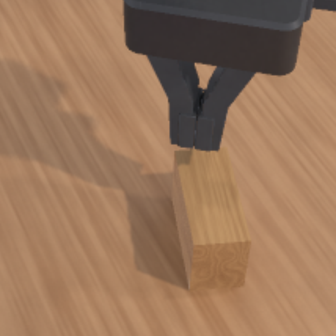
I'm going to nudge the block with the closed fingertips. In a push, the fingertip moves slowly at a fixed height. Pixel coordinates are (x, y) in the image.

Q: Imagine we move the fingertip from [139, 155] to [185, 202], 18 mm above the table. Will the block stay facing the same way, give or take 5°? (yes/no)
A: no
